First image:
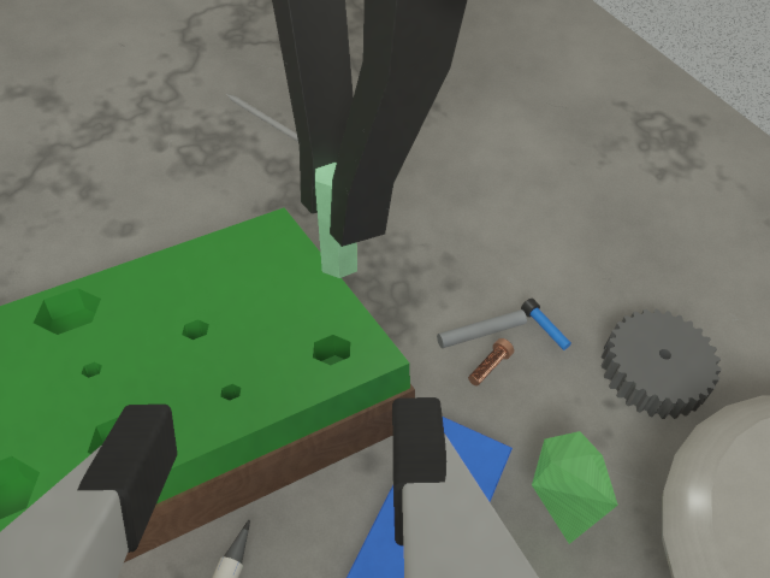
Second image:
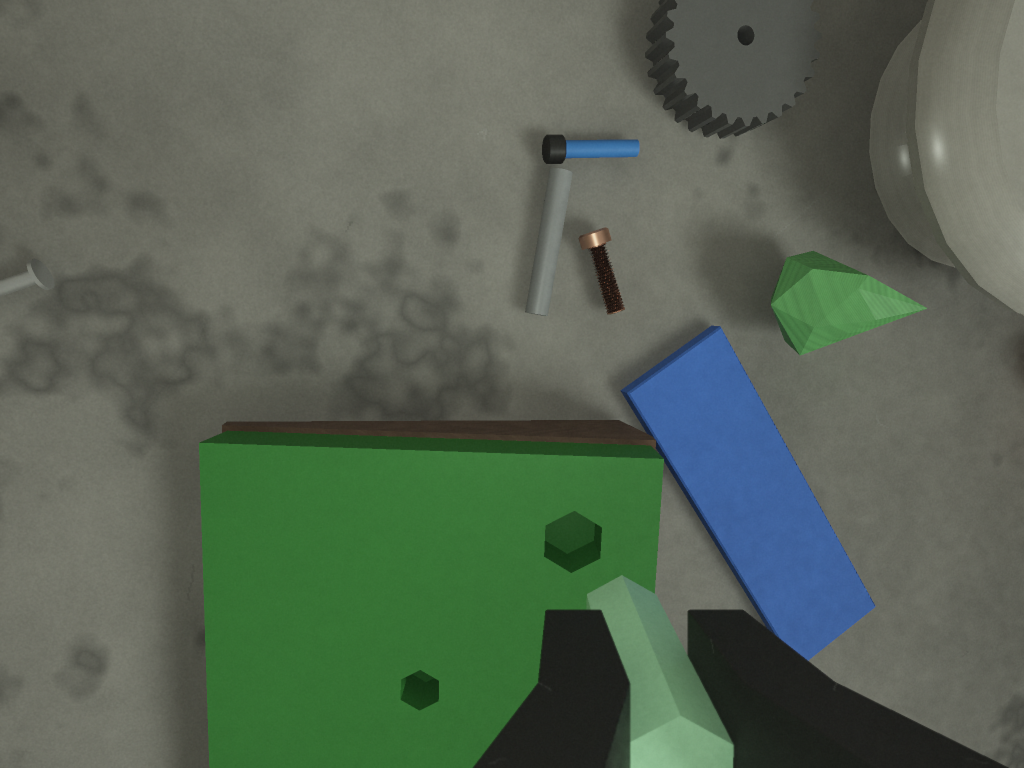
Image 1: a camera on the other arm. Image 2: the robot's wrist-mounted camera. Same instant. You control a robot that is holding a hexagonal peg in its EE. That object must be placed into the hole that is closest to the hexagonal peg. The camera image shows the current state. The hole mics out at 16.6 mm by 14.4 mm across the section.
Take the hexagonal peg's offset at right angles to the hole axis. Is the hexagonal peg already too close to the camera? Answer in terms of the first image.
Yes

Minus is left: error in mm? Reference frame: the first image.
6.0 mm

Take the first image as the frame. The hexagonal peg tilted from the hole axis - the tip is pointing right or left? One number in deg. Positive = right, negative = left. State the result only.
-1

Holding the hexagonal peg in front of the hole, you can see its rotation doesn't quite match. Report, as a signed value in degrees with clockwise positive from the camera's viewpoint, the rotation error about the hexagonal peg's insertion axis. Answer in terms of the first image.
-2 degrees

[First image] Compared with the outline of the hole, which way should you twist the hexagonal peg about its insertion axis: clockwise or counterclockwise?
Twist it clockwise.
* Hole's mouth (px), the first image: (331, 349)
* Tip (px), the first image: (340, 265)
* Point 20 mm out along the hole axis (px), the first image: (327, 312)
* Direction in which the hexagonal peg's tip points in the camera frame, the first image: [0.01, 0.75, 0.66]
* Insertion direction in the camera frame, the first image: [0.03, 0.74, 0.67]
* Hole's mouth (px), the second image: (572, 542)
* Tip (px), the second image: (621, 613)
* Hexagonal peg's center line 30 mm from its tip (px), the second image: (661, 726)
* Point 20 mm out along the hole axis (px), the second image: (581, 577)
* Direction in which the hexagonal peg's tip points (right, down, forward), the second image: [0.01, -0.10, 0.99]
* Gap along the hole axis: 44.4 mm
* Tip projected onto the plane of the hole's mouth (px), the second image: (589, 524)
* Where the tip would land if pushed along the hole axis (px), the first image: (347, 351)
